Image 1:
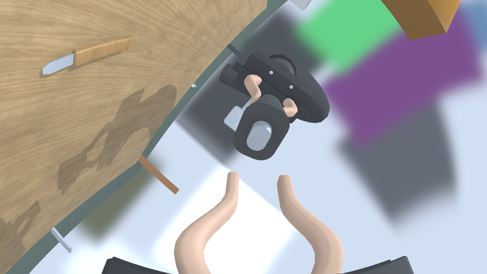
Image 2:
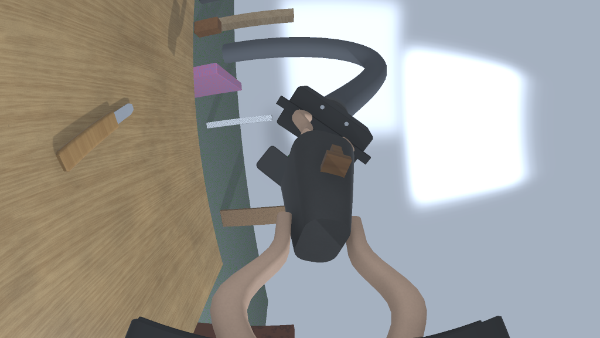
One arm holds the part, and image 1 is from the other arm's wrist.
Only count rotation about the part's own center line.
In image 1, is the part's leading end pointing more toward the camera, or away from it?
toward
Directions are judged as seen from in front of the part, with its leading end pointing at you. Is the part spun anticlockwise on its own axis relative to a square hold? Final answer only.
yes
